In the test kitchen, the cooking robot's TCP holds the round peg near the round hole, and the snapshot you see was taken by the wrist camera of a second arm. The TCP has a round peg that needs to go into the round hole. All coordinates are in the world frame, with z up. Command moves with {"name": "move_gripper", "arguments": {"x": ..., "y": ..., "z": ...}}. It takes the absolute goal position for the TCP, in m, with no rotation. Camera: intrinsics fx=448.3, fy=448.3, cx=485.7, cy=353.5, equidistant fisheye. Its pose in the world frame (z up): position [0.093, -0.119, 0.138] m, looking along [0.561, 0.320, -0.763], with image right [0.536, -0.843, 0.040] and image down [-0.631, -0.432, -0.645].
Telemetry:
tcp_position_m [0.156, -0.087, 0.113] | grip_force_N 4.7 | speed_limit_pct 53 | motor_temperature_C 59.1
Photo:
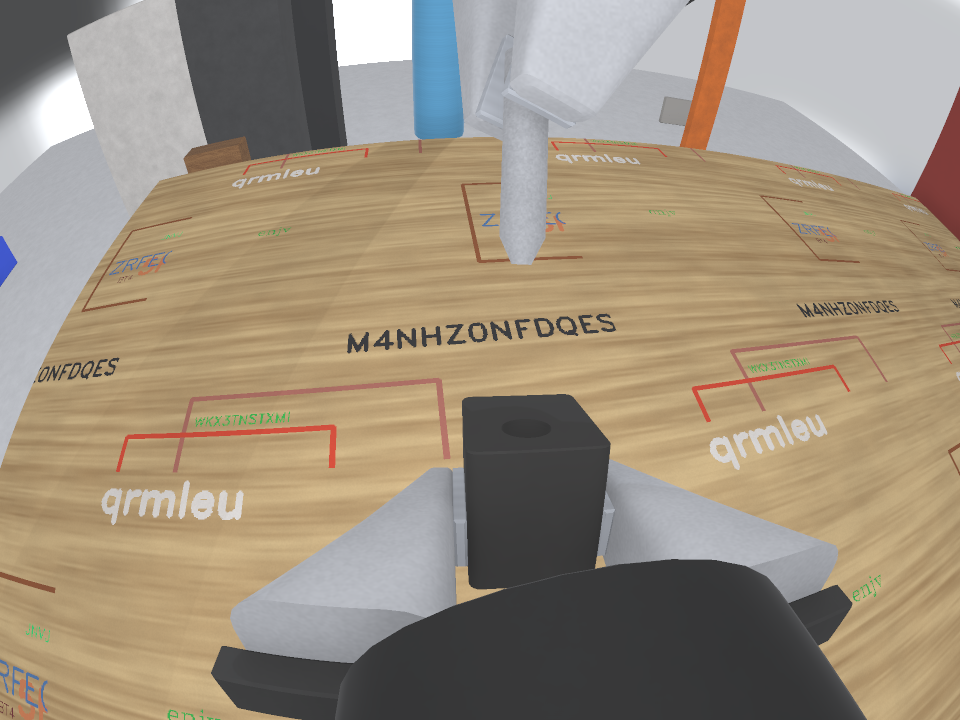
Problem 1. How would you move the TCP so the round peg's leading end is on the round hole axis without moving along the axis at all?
{"name": "move_gripper", "arguments": {"x": 0.161, "y": -0.086, "z": 0.110}}
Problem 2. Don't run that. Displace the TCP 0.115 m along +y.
{"name": "move_gripper", "arguments": {"x": 0.156, "y": 0.028, "z": 0.113}}
